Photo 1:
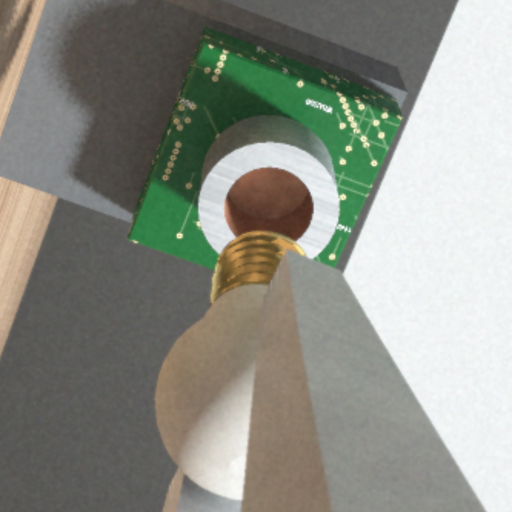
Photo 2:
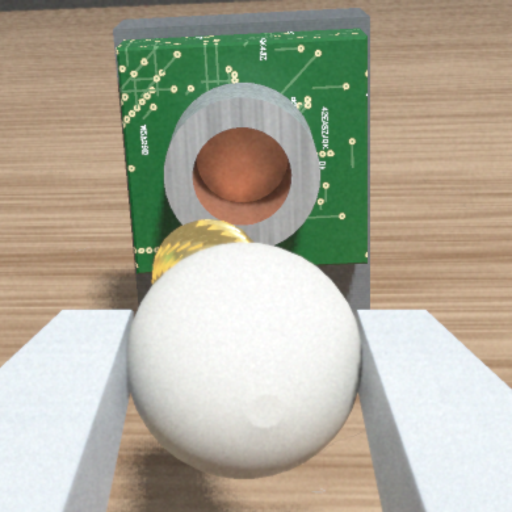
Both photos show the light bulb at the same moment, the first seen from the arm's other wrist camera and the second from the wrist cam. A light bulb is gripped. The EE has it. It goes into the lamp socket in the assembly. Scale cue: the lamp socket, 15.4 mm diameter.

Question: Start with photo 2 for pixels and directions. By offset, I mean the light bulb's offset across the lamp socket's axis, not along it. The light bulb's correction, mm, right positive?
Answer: 4.4 mm
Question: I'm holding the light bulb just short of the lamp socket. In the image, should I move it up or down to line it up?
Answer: up
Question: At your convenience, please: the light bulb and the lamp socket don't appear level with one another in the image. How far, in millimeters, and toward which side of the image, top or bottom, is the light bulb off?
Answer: Toward the bottom, 3.3 mm
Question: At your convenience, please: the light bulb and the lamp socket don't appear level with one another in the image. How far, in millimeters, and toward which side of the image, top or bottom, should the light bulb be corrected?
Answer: Toward the top, 3.3 mm
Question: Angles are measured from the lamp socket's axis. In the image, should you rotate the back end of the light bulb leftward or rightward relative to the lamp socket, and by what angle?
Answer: Leftward, 9°
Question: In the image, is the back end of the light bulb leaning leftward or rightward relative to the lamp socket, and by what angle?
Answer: Rightward, 9°
